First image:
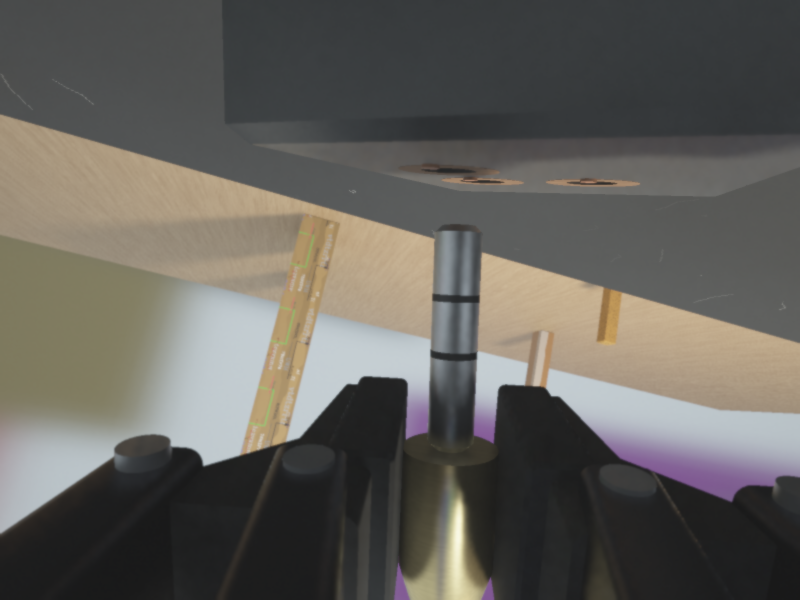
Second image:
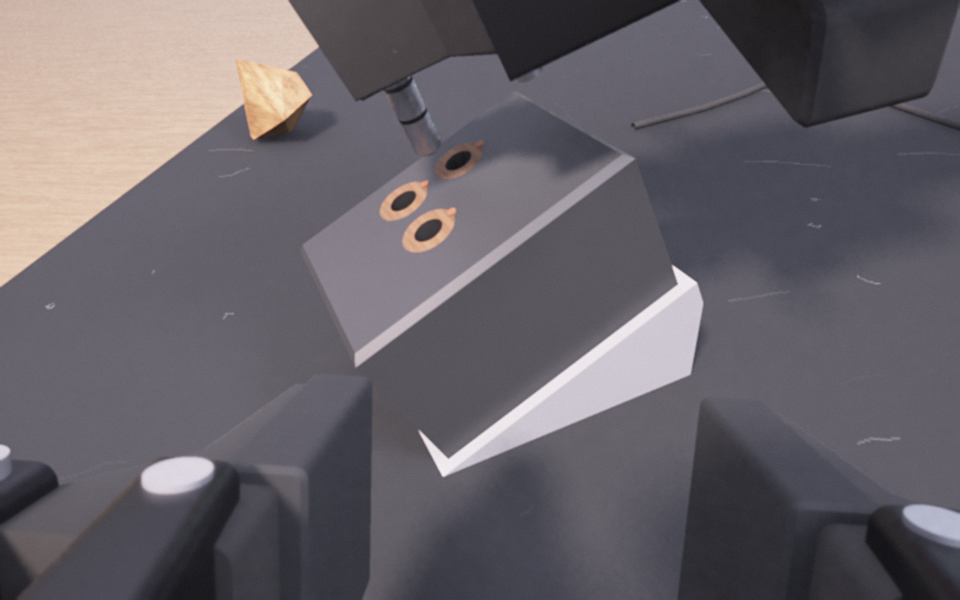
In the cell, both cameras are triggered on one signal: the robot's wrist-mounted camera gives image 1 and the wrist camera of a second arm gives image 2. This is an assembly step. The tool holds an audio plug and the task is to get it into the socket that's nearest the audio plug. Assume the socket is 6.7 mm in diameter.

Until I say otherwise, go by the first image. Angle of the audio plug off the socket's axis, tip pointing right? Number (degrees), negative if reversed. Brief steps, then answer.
Tip at [458, 225]
50 mm back along its center line: [444, 585]
If it were straight, that would be at [437, 561]
The difference has a component of 7.4 px right
At about 6.9 px/mm, that's 7.4 / 6.9 = 1.1 mm
Its rear end leans asin(1.1 / 50) = 1° that way, so its tip points left
So: -1

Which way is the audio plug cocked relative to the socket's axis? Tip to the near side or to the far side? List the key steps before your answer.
Tip at [458, 225]
50 mm back along its center line: [444, 585]
If it were straight, that would be at [437, 561]
The difference has a component of 24.6 px to the near side
At about 4.79 px/mm, that's 24.6 / 4.79 = 5.1 mm
Its rear end leans asin(5.1 / 50) = 6° that way, so its tip points to the far side
So: Far side

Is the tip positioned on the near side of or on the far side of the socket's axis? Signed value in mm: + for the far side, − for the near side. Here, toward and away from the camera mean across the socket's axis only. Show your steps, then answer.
The first image: tip at [458, 225], socket at [448, 170]
The second image: tip at [429, 150], socket at [458, 160]
Let g be the gap along the axis, d the offset away from the first image's camera, and s the offset to the right in the first image
s ≈ 1.7 mm
In the first image it looks 6.9 mm out along the axis: 1.0 g + 0.09 d = 6.9
In the second image it looks -4.3 mm across the axis (right is positive): -0.99 d - 0.15 s = -4.3
Solving: g = 6.5 mm, d = 4.1 mm
So: 4.1
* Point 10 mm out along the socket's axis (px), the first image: [443, 253]
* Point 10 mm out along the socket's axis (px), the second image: [437, 125]
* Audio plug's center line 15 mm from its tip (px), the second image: [401, 90]
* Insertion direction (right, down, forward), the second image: [0.42, 0.62, 0.66]
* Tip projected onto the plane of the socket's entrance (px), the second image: [443, 172]
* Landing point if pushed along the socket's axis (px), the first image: [462, 174]

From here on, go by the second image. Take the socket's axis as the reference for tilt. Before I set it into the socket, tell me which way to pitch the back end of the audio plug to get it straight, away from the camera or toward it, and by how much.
Away from the camera by 2°
